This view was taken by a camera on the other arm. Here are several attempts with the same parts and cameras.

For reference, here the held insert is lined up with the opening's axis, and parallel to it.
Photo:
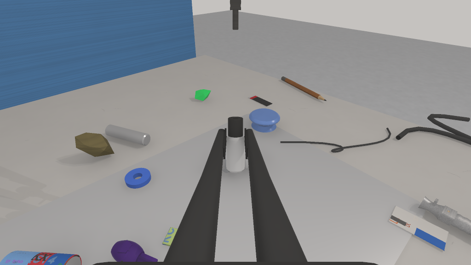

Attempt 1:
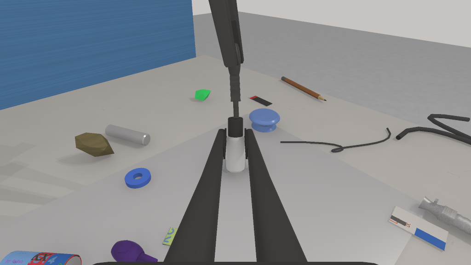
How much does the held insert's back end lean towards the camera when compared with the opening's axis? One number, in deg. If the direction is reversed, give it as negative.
-18
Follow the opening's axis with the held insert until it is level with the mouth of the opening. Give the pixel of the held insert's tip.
[236, 118]
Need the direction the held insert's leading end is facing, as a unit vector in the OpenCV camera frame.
[0.04, 1.00, -0.04]

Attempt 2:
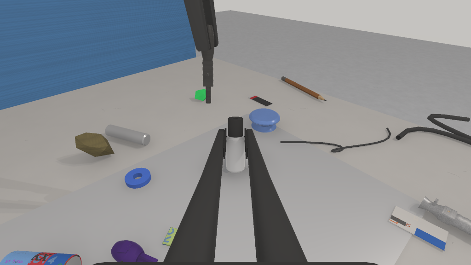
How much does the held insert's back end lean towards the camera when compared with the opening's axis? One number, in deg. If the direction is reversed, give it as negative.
-1
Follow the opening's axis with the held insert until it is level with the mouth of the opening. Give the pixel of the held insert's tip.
[208, 116]
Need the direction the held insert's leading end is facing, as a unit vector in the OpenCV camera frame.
[-0.01, 0.97, 0.25]

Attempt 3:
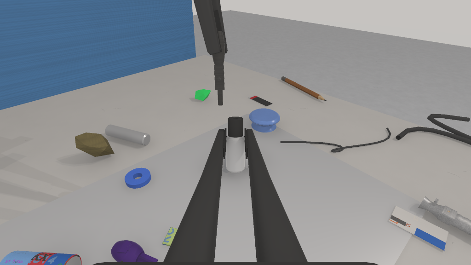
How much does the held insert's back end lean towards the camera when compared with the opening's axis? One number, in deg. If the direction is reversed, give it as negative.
+4
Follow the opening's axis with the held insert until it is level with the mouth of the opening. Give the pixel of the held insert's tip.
[220, 114]
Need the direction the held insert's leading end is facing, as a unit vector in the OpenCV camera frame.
[0.02, 0.94, 0.34]

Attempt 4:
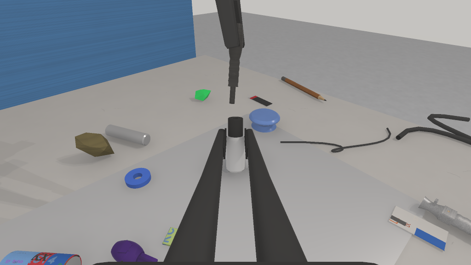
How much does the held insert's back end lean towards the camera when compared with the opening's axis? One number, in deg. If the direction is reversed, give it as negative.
0
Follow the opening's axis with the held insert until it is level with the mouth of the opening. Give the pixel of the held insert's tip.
[232, 117]
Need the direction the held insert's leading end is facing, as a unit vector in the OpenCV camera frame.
[-0.07, 0.96, 0.26]

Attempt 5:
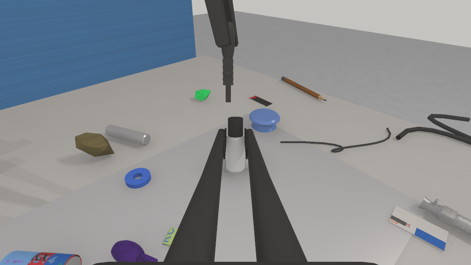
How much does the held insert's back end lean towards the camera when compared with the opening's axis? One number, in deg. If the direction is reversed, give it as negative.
0
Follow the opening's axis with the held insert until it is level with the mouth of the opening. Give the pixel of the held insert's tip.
[228, 117]
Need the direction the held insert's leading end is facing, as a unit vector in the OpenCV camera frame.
[0.00, 0.96, 0.27]

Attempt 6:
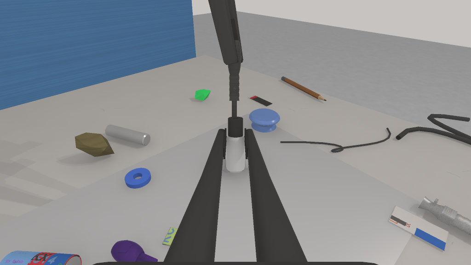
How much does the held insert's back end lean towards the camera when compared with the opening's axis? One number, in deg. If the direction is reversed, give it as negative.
0
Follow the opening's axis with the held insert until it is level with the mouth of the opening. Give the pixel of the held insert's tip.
[234, 116]
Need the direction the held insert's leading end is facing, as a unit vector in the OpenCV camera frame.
[0.00, 0.96, 0.27]

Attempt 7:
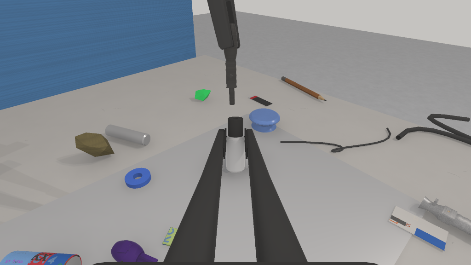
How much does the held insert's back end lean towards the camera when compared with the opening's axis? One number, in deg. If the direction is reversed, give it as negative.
+4
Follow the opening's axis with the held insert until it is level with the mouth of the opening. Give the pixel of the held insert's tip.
[232, 117]
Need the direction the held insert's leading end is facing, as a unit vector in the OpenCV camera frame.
[0.03, 0.94, 0.33]
